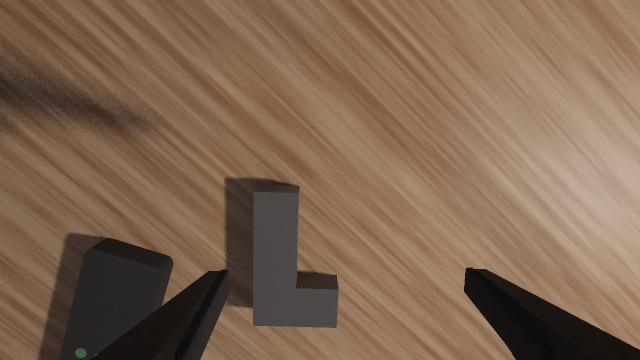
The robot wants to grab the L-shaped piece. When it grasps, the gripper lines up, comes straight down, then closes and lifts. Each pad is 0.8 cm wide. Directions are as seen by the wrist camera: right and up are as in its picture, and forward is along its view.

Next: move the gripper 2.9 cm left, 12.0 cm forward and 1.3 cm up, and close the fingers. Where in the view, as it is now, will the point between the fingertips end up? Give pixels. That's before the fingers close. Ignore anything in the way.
[286, 207]

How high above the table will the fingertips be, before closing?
1.4 cm

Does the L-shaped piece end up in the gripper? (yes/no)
yes

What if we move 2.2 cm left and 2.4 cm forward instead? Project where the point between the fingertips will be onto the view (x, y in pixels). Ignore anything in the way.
[282, 262]

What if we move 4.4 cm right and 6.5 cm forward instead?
[431, 244]
